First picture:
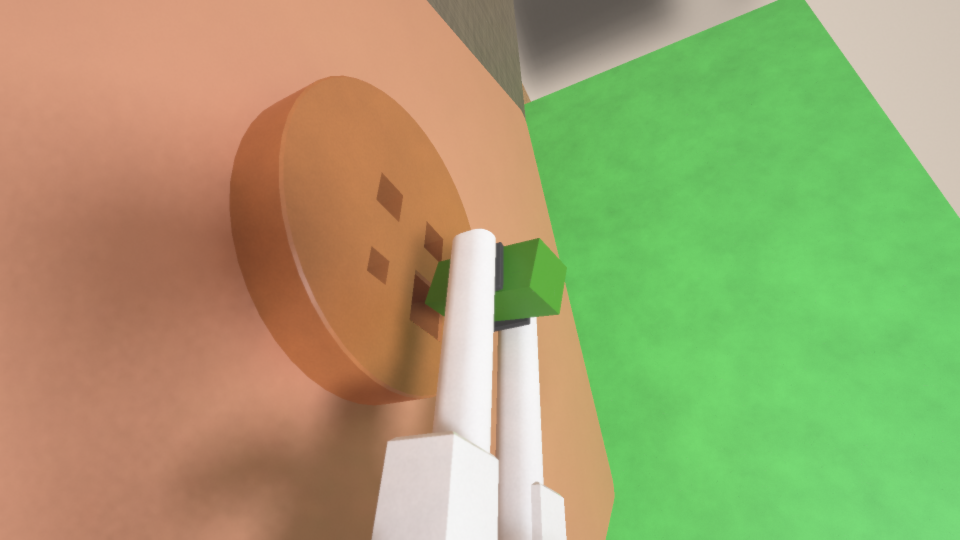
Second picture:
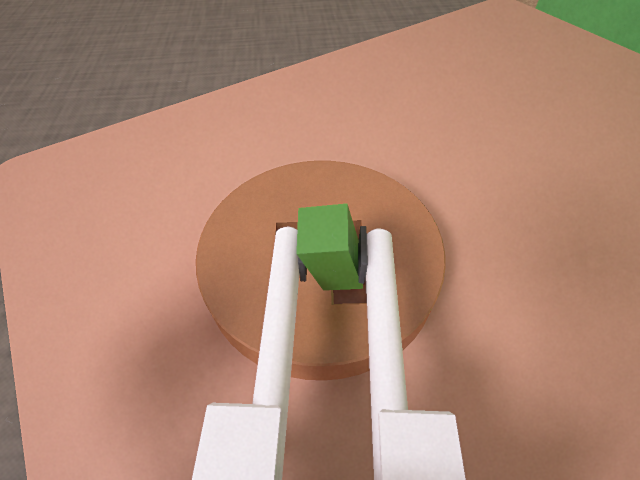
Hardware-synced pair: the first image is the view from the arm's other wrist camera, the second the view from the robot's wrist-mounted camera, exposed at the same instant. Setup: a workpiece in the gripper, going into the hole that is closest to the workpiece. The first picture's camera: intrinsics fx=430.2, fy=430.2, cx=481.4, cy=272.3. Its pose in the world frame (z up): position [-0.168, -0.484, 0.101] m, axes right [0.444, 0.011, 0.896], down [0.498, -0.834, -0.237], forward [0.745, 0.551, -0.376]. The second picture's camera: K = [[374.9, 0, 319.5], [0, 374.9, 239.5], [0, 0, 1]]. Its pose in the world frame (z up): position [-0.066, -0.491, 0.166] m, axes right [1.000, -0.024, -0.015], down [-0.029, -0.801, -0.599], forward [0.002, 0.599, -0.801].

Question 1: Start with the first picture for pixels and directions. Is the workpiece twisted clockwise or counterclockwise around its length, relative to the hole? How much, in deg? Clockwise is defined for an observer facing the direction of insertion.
4° clockwise

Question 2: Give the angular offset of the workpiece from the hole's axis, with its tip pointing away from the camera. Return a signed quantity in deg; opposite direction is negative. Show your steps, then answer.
If it were straight, the workpiece would be seen about 63° from end-on
It's seen about 46° from end-on
Its tail end leans 63 - 46 = 17° closer to the camera, so its tip points farther from the camera
Answer: 17

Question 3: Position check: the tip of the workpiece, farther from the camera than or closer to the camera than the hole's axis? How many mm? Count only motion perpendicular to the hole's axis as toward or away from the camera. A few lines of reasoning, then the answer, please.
The first picture: tip at (447, 293), hole at (428, 306)
The second picture: tip at (342, 270), hole at (354, 283)
Let g be the gap along the axis, d the offset away from the first picture's camera, and s the offset downward in the first picture
s ≈ -2.8 mm
In the first picture it looks 7.6 mm out along the axis: 0.87 g + 0.5 d = 7.6
In the second picture it looks -5.3 mm across the axis (right is positive): 0.72 d + 0.7 s = -5.3
Solving: g = 11.4 mm, d = -4.6 mm
Answer: 4.6 mm closer

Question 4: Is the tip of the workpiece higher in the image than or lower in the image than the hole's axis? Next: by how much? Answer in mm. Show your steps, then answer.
Tip at (447, 293), hole at (428, 306)
Gap along the axis ≈ 11.5 mm
Pushed straight in, it lands at (420, 300)
Its miss has a component of 7.5 px up in the image
Scale that way ≈ 2.71 px/mm
Offset = 7.5 / 2.71 = 2.8 mm
Answer: 2.8 mm higher

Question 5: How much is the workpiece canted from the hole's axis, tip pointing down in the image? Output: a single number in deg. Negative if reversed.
-3

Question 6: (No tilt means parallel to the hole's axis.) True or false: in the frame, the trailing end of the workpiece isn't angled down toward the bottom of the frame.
False

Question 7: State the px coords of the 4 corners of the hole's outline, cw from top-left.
(416, 272), (442, 296), (439, 339), (411, 318)

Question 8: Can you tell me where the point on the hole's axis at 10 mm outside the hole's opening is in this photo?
(451, 300)

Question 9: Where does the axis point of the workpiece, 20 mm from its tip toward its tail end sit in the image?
(491, 286)

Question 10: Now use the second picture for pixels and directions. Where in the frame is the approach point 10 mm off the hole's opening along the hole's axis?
(355, 271)

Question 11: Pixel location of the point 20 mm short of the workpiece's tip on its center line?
(334, 253)

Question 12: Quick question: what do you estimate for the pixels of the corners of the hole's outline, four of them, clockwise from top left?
(331, 266), (372, 264), (377, 301), (333, 302)

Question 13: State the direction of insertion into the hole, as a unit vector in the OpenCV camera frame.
[0.02, 0.60, 0.80]

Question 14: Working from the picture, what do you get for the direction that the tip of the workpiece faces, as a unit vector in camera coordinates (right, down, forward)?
[0.21, 0.40, 0.89]

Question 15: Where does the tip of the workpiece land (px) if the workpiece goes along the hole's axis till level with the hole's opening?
(341, 284)
